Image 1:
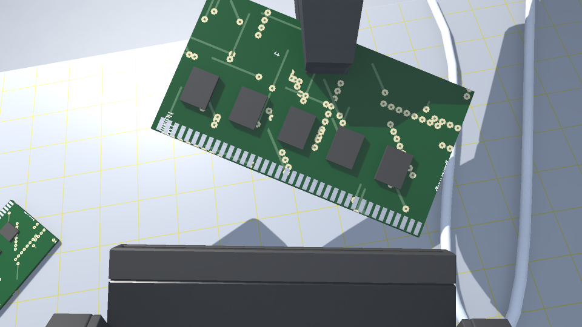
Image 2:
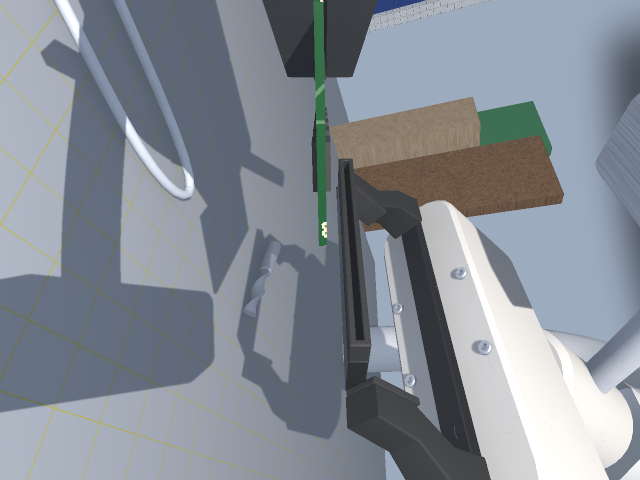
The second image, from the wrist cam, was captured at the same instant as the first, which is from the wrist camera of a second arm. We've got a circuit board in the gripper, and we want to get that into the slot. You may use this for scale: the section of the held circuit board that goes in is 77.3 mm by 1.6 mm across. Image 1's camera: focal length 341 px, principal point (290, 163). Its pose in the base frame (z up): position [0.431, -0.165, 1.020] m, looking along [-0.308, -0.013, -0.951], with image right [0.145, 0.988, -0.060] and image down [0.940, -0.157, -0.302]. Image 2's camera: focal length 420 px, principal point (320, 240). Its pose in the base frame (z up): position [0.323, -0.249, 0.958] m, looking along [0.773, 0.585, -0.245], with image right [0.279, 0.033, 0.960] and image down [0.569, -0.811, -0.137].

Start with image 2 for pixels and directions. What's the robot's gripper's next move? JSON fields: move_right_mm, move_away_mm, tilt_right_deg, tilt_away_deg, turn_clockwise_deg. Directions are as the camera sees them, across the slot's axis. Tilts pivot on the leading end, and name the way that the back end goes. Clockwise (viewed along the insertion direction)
{"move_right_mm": 9.0, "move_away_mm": 0.7, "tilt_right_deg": 2, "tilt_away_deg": -21, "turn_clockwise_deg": 0}
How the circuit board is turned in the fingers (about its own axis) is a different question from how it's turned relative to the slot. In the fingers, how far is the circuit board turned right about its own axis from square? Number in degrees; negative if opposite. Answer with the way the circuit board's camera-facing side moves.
-0.2
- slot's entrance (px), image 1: (284, 248)
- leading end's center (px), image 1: (284, 183)
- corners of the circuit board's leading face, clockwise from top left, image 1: (156, 131), (158, 131), (411, 234), (413, 235)
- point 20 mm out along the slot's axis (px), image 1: (285, 165)
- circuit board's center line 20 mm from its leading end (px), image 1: (312, 115)
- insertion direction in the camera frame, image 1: [-0.02, 1.00, -0.03]
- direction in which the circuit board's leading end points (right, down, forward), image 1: [-0.38, 0.92, -0.06]
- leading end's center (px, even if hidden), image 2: (322, 191)
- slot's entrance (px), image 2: (351, 230)
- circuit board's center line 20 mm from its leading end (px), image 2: (321, 118)
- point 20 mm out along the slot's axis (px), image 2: (355, 177)
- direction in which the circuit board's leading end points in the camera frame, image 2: [0.02, 0.92, 0.39]
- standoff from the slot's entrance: 1.55 cm
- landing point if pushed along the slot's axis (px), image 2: (322, 231)
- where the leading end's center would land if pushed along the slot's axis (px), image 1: (283, 241)
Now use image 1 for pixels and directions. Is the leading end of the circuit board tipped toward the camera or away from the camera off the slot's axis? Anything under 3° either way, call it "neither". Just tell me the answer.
neither
